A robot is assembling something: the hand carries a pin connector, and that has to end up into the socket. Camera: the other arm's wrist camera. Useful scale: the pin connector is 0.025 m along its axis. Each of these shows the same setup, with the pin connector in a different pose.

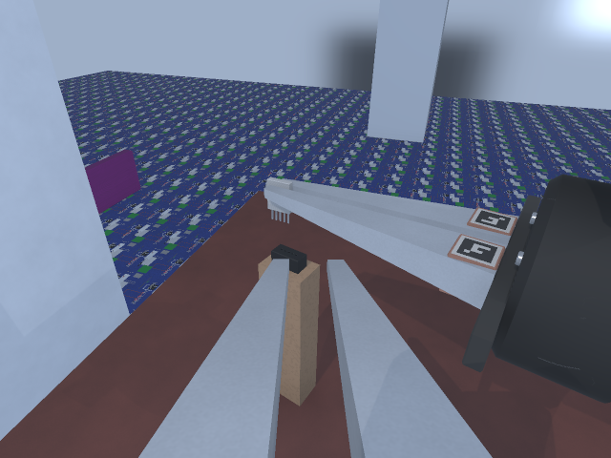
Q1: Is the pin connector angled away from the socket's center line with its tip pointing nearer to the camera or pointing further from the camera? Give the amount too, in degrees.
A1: 0°

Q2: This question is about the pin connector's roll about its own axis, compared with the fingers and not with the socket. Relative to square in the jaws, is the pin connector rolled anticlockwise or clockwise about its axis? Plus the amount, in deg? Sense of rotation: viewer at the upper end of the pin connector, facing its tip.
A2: Anticlockwise, 8°

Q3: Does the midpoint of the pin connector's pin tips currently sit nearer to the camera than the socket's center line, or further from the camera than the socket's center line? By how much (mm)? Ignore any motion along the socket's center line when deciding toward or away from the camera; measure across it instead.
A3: Further, 1.7 mm

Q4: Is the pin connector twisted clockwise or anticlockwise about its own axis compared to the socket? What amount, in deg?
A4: Anticlockwise, 8°

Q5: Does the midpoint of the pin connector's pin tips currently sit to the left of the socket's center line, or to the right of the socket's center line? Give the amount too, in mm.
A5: Left, 4.4 mm
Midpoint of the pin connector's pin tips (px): (280, 220)

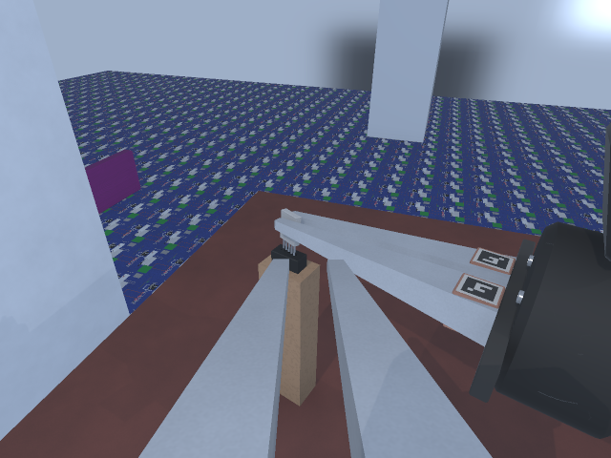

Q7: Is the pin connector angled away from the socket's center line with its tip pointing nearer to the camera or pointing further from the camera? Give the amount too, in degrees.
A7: Nearer, 5°

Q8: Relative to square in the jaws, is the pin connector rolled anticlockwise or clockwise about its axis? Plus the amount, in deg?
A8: Clockwise, 17°

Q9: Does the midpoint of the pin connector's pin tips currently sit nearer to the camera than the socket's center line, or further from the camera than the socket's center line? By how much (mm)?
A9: 0.0 mm

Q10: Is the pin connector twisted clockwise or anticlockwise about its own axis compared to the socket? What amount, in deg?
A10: Clockwise, 17°

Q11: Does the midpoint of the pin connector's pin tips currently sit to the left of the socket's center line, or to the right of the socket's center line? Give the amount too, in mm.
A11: 0.0 mm
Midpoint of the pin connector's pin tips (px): (288, 251)

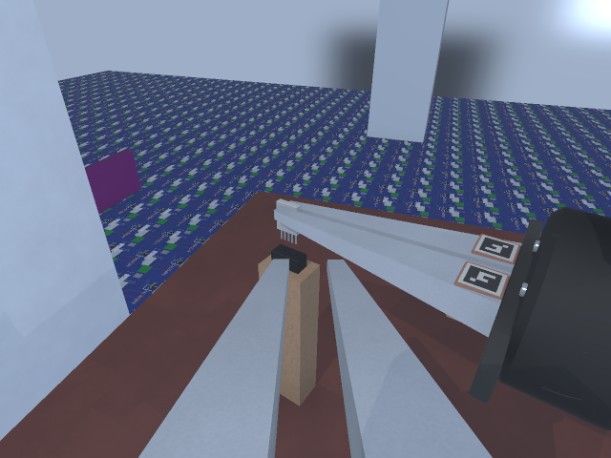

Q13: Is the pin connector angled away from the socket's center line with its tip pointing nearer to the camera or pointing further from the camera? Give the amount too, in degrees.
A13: 0°

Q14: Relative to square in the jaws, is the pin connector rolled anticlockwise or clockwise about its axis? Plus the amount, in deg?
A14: 0°

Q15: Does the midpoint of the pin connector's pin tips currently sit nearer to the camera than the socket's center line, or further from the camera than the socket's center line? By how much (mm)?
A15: 0.0 mm

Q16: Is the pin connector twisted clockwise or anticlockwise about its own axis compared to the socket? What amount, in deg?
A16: 0°

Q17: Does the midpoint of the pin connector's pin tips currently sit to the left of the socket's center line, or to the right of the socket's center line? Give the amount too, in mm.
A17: 0.0 mm
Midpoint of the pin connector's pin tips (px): (288, 241)

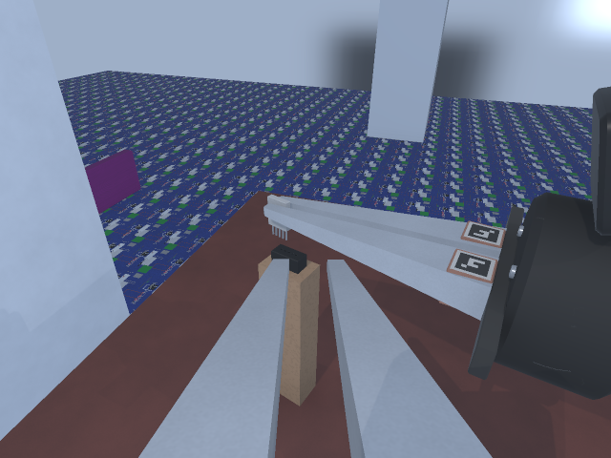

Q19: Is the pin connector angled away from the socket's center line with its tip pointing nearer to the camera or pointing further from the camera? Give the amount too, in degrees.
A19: 0°

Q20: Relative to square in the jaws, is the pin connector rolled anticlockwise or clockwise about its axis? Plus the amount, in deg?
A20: Clockwise, 9°

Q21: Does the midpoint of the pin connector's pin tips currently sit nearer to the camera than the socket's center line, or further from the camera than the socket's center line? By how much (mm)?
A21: Further, 3.1 mm

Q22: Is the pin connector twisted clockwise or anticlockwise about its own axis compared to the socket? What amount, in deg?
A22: Clockwise, 5°

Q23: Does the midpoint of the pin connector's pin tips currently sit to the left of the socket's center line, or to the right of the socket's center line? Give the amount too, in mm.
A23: Left, 5.1 mm
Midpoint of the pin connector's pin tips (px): (279, 236)

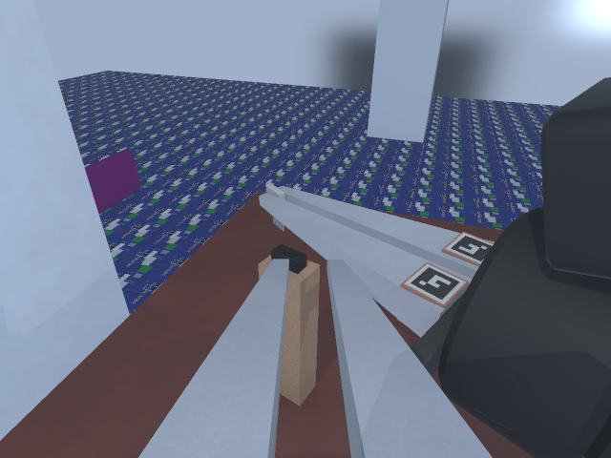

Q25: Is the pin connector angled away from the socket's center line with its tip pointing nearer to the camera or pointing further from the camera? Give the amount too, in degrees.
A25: Further, 2°

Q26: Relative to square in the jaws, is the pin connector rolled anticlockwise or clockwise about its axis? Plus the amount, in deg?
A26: Clockwise, 10°

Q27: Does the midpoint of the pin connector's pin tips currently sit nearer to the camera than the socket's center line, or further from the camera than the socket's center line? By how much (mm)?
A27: Further, 3.8 mm

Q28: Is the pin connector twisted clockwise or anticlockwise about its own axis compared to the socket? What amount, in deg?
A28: Clockwise, 22°

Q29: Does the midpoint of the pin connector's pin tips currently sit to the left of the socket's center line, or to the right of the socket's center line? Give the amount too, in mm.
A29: Left, 5.5 mm
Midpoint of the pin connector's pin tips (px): (278, 227)

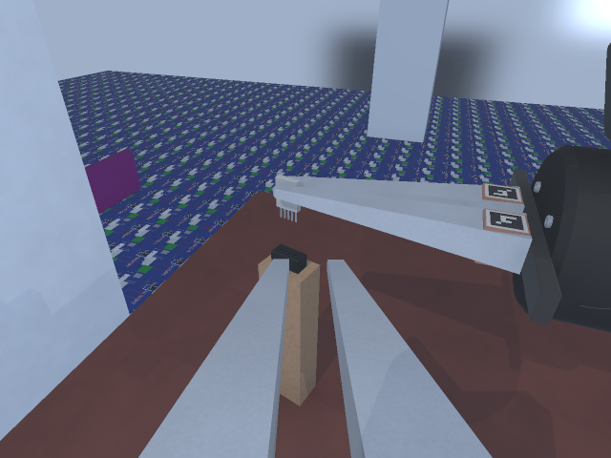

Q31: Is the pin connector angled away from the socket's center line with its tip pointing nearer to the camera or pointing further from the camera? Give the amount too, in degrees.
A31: 0°

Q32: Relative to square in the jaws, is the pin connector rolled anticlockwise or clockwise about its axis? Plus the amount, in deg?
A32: Clockwise, 13°

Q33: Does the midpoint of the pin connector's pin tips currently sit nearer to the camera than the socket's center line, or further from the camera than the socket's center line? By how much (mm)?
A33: 0.0 mm

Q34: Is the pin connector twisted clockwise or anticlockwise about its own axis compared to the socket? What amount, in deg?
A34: 0°

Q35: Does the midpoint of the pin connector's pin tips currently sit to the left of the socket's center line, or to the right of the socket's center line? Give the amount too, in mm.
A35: Right, 0.1 mm
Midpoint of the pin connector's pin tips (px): (288, 219)

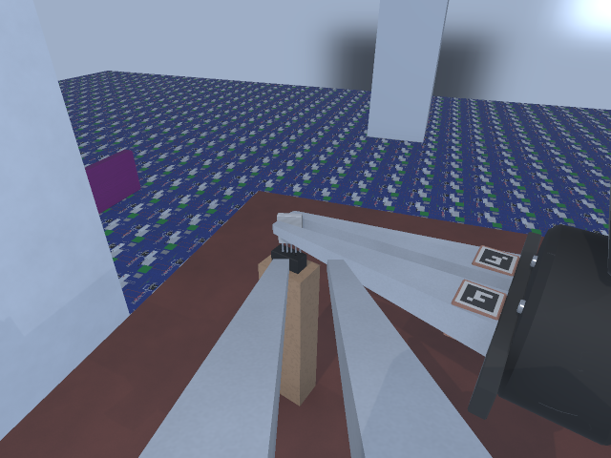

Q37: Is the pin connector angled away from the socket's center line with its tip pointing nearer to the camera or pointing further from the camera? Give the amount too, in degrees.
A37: Nearer, 1°

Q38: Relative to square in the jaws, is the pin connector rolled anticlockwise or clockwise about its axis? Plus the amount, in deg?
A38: Anticlockwise, 26°

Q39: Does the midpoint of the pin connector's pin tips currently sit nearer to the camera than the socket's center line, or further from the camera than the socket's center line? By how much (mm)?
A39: Nearer, 1.3 mm

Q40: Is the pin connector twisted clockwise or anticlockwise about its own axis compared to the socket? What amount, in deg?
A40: Anticlockwise, 26°

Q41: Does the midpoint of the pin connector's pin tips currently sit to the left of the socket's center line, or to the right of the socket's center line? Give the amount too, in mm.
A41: Right, 1.7 mm
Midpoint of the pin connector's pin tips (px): (291, 252)

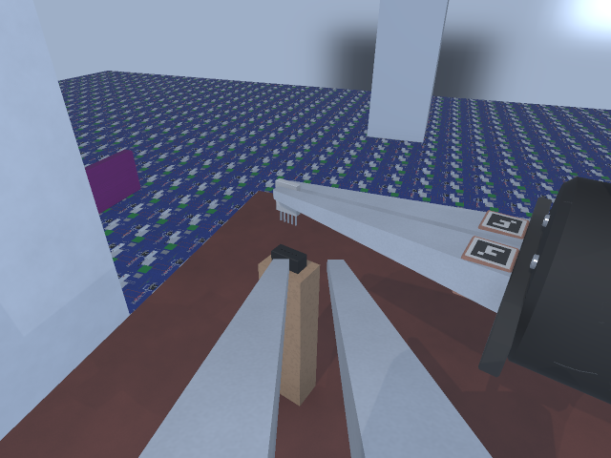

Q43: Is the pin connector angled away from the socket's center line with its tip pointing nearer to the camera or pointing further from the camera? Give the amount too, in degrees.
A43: 0°

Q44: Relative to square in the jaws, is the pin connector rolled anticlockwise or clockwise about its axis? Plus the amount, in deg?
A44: 0°

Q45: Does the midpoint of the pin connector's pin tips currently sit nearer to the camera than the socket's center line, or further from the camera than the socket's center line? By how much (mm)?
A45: 0.0 mm

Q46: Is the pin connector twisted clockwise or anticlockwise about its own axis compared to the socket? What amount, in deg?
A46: 0°

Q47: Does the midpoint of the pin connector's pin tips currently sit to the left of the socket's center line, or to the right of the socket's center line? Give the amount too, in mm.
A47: 0.0 mm
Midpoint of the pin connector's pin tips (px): (288, 222)
